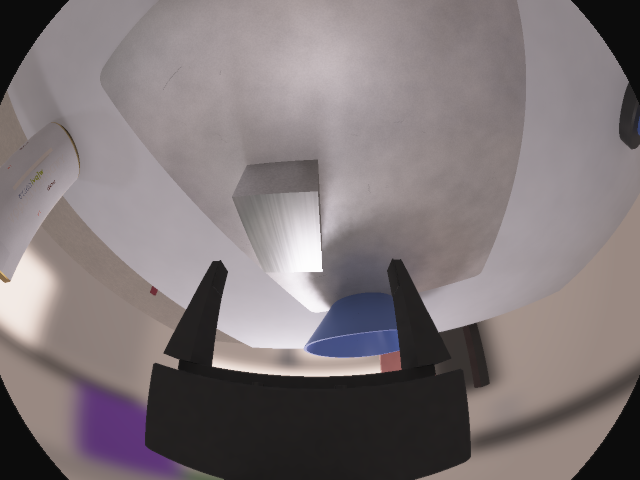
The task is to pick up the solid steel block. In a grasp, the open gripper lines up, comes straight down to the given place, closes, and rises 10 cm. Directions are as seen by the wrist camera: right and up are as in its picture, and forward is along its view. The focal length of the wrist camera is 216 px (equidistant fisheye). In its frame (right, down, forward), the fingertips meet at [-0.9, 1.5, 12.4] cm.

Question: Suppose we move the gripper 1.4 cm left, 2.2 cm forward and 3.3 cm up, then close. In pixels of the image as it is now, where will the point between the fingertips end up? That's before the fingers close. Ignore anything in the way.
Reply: [286, 214]

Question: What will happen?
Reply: It's held firmly, and lifts cleanly.

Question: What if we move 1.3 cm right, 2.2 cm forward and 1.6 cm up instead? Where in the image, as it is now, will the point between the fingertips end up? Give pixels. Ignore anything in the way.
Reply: [326, 238]

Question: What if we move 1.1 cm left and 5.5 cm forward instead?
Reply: [295, 258]
